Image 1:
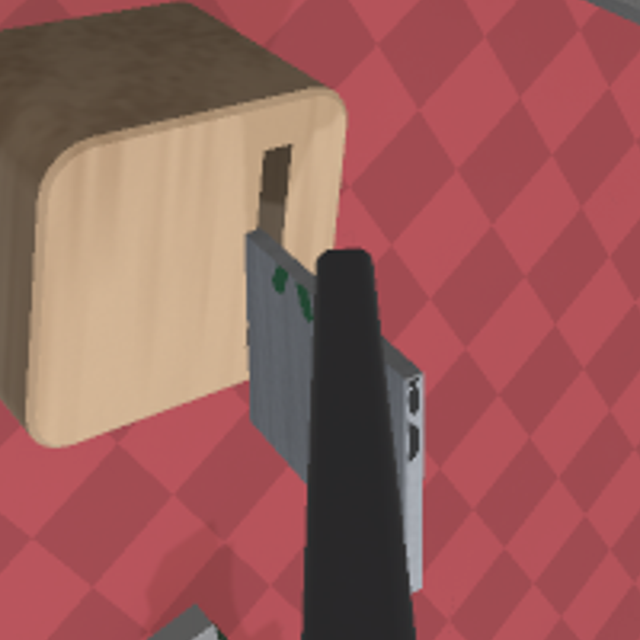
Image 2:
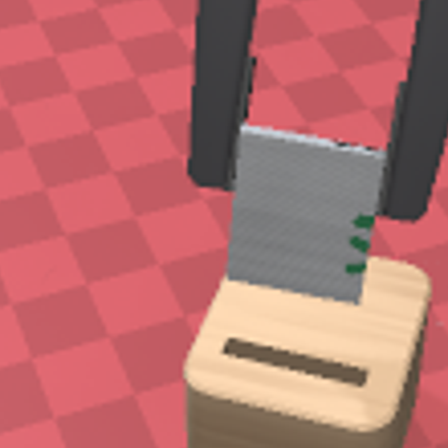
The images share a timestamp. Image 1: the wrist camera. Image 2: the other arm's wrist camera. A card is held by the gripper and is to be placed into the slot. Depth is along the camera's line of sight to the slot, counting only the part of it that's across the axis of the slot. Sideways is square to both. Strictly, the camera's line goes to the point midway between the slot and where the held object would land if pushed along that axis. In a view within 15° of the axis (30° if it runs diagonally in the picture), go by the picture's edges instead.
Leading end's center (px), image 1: (254, 325)
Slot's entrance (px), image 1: (268, 246)
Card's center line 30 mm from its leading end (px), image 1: (403, 475)
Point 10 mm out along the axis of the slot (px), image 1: (318, 285)
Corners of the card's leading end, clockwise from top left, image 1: (243, 232), (260, 227), (265, 414), (249, 420)
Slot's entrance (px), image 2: (295, 361)
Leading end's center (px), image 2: (292, 289)
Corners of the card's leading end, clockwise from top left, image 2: (227, 272), (360, 298), (359, 306), (225, 280)
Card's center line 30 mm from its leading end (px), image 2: (312, 149)
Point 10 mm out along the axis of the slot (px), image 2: (296, 323)
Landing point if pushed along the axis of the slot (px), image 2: (291, 325)
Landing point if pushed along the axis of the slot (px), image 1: (209, 286)
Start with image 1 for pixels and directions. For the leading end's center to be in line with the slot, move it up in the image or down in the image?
Up
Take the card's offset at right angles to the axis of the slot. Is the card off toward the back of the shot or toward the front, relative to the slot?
Toward the front
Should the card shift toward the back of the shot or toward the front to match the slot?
Toward the back
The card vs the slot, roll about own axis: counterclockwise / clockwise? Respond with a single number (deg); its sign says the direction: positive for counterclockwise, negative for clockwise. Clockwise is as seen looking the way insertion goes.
5.7
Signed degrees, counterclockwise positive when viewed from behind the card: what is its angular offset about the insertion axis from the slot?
+5.7
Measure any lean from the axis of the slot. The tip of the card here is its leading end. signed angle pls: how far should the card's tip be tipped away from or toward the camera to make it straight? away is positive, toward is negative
-6.5°
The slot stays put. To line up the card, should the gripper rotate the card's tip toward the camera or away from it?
Rotate the tip 6.5° toward the camera.
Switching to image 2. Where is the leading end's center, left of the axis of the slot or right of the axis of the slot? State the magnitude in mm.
Left, 0.9 mm
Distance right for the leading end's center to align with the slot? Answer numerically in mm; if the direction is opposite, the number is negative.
0.9
